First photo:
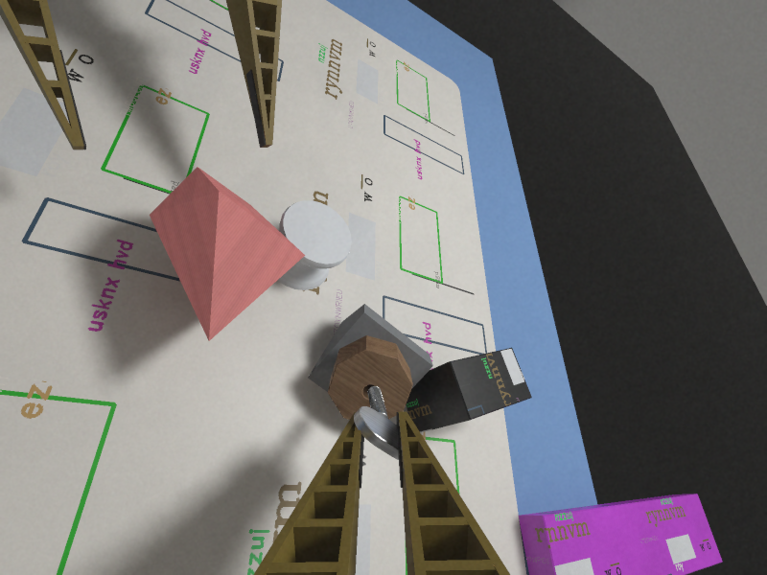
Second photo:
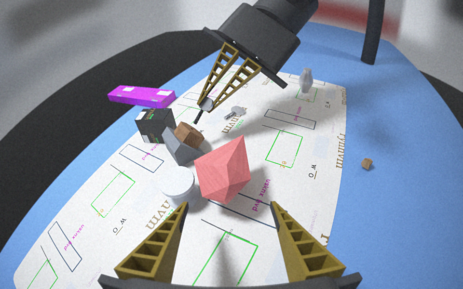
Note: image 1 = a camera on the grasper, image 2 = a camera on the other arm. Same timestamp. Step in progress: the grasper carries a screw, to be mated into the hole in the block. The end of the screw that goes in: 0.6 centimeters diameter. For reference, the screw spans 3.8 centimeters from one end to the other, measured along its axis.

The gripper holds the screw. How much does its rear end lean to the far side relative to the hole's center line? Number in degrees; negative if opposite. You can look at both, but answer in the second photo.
1
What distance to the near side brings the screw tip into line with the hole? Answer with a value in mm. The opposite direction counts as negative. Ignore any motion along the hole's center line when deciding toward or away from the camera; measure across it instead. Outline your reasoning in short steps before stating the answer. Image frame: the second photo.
The second photo: leading end at (194, 123), hole at (193, 129)
The first photo: leading end at (374, 391), hole at (370, 392)
Let g be the gap along the axis, d the offset away from the second photo's camera, and s the offset to the right in the second photo
s ≈ -2.4 mm
In the second photo it looks 7.1 mm out along the axis: 0.98 g + 0.17 d = 7.1
In the first photo it looks -0.2 mm out along the axis: 0.5 g + 0.85 d + 0.16 s = -0.2
Solving: g = 8.0 mm, d = -4.5 mm
Answer: -4.5
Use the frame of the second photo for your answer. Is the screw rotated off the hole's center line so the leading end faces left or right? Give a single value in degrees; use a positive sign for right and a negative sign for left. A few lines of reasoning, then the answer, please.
Leading end at (194, 123)
30 mm back along its center line: (206, 103)
If it were straight, that would be at (208, 104)
The difference has a component of 2.6 px left
At about 0.78 px/mm, that's 2.6 / 0.78 = 3.3 mm
Its rear end leans asin(3.3 / 30) = 6° that way, so its leading end points right
Answer: 6
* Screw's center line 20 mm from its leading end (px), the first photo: (380, 417)
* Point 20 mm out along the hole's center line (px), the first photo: (370, 417)
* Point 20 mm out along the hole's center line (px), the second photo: (201, 117)
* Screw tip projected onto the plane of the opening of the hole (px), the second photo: (191, 128)
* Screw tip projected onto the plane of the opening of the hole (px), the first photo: (374, 382)
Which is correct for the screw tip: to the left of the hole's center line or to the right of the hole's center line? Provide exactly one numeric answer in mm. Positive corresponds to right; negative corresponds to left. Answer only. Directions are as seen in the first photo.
1.6
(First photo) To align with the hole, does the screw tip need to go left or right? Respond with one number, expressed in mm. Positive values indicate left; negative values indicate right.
1.6
